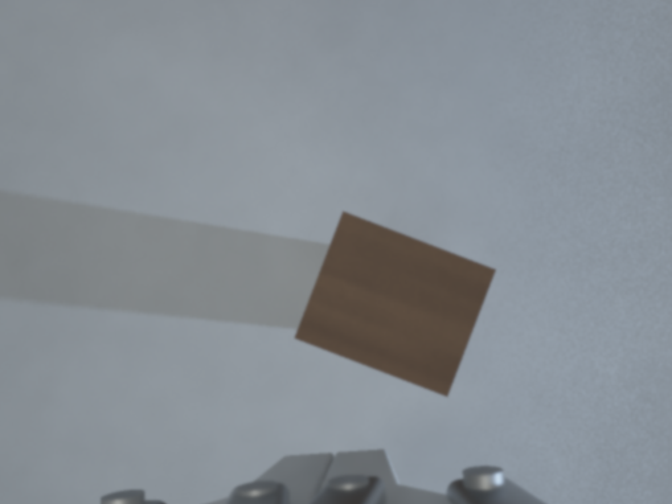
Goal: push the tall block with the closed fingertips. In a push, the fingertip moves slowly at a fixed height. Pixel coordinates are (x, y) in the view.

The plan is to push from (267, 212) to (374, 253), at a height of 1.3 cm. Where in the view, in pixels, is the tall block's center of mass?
(391, 298)

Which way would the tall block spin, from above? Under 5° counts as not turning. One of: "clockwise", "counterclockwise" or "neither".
clockwise
